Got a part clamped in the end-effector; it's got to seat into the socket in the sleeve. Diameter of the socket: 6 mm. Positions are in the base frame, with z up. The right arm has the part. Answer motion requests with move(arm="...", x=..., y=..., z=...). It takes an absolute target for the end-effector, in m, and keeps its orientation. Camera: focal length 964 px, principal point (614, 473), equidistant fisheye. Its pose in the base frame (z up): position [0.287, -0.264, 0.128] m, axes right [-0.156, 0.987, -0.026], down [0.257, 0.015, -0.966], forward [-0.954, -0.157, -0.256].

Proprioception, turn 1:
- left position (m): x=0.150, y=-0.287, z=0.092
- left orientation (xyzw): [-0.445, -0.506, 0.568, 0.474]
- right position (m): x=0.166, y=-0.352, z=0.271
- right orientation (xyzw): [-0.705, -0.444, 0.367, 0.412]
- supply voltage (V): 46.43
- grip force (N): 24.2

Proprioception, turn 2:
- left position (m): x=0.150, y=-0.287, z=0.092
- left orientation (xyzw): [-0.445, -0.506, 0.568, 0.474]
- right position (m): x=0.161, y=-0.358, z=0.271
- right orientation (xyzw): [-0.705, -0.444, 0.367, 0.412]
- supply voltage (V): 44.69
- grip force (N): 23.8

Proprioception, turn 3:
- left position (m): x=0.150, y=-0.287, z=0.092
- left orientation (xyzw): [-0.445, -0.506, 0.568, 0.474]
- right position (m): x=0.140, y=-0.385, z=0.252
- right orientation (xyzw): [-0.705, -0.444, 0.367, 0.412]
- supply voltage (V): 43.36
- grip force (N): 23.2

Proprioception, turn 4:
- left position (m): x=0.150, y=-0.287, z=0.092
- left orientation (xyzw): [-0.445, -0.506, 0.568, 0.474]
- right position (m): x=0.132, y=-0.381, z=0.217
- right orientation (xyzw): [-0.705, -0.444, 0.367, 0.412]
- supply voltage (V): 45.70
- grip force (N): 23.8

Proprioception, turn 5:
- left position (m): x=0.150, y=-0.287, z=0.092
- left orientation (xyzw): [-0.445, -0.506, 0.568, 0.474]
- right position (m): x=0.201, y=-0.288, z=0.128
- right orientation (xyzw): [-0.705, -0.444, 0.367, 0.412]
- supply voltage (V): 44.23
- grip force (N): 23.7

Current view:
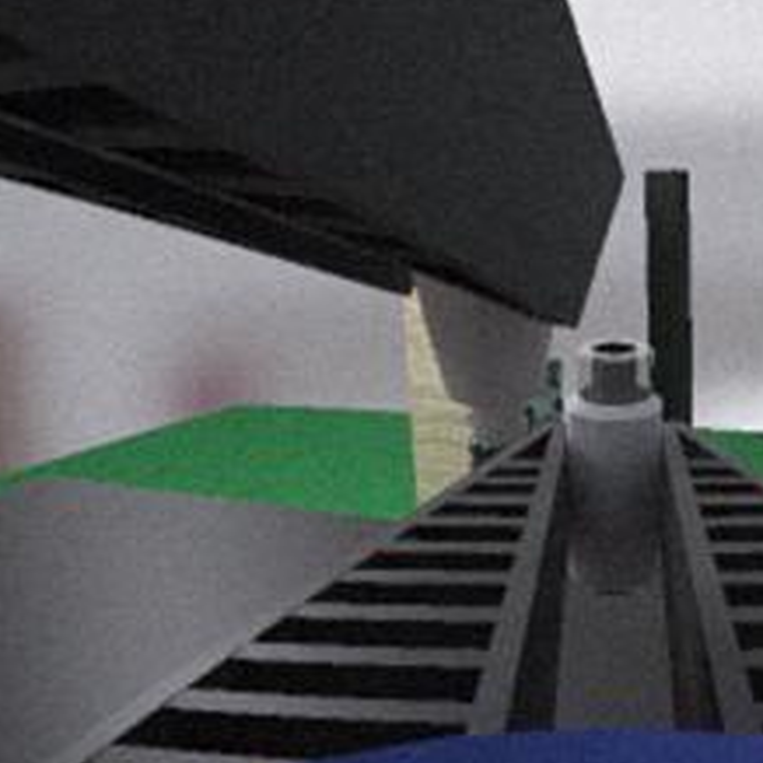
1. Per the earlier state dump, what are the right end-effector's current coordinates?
x=0.201, y=-0.288, z=0.128
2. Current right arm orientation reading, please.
[-0.705, -0.444, 0.367, 0.412]
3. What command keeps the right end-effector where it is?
move(arm="right", x=0.201, y=-0.288, z=0.128)
